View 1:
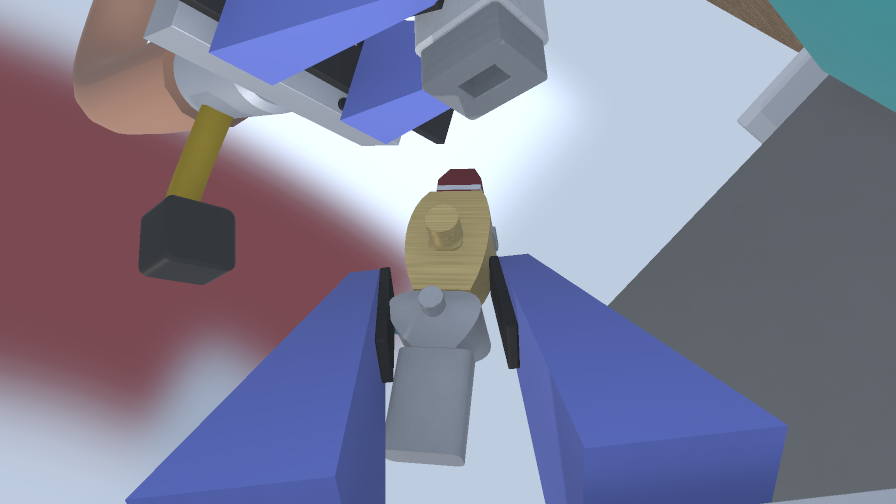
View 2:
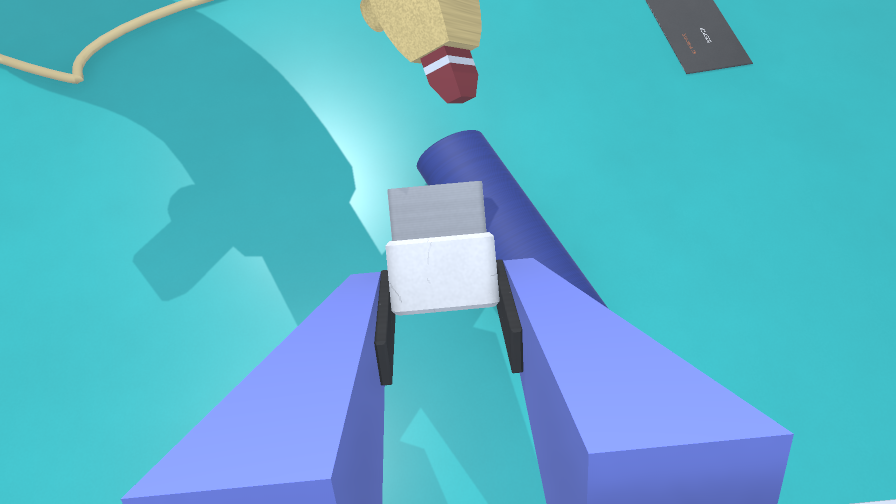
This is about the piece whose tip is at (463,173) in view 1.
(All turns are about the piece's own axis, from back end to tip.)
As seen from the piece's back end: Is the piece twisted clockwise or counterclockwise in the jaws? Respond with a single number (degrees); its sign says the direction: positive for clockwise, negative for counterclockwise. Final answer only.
-7

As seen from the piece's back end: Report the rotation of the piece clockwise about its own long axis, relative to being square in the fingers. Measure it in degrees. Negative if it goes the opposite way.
-7

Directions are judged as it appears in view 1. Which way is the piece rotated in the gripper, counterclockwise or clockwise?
Counterclockwise

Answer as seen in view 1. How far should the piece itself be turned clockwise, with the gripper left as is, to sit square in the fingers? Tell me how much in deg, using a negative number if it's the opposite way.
7
